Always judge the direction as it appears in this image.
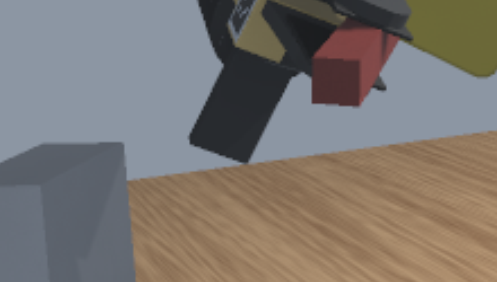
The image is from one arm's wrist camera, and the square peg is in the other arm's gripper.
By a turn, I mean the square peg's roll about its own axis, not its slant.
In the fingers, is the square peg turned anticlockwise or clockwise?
Anticlockwise
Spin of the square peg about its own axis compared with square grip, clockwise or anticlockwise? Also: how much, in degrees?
Anticlockwise, 25.4°
